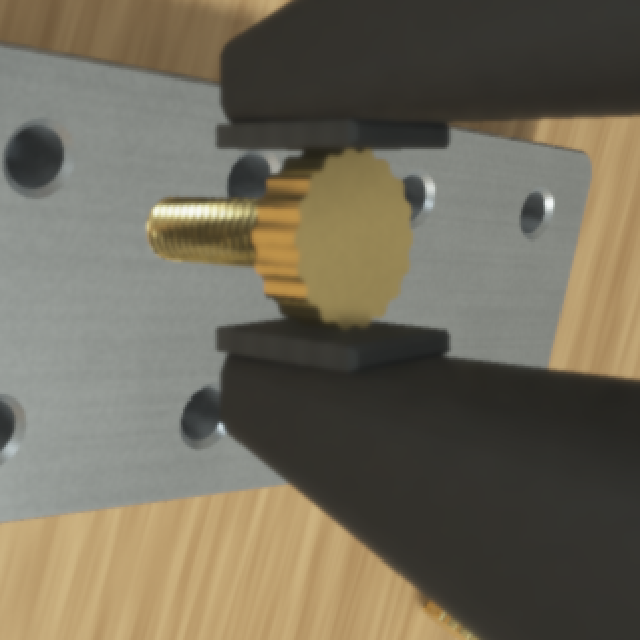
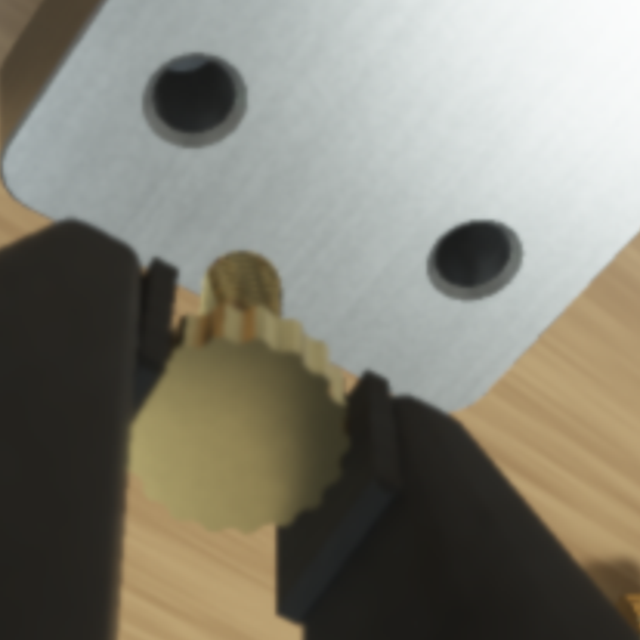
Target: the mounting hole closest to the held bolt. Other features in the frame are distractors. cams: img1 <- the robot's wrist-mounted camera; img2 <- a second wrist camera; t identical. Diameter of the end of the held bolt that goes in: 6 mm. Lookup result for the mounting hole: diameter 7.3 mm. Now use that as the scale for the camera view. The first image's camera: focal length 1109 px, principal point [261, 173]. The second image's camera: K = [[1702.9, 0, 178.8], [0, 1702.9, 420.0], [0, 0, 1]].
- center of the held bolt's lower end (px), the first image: [169, 228]
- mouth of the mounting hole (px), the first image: [40, 158]
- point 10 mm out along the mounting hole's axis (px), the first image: [87, 176]
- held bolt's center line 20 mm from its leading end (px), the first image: [331, 237]
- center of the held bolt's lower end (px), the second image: [242, 284]
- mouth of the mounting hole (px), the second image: [195, 101]
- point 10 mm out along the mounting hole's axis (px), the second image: [206, 160]
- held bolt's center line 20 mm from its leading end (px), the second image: [235, 417]
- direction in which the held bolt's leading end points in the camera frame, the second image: [0.05, -0.49, 0.87]
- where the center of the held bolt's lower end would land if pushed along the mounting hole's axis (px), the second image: [208, 115]
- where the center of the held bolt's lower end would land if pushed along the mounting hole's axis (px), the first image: [33, 173]
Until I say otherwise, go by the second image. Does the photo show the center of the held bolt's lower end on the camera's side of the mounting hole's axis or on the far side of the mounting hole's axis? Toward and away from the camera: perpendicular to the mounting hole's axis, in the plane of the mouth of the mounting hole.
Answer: far side
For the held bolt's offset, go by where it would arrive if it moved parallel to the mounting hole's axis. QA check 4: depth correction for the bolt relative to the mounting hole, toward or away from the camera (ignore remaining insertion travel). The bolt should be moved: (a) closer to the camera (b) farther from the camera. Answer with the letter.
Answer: a
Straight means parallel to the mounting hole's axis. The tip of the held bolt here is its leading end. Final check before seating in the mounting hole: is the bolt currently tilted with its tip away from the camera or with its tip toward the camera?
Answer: It is tilted with its tip 10° away from the camera.
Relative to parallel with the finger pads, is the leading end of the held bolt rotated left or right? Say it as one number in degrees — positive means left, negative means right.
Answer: 0
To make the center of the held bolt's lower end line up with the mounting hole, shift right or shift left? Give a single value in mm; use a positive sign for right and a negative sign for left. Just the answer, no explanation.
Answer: -0.9
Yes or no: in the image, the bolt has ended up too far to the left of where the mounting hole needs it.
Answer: No
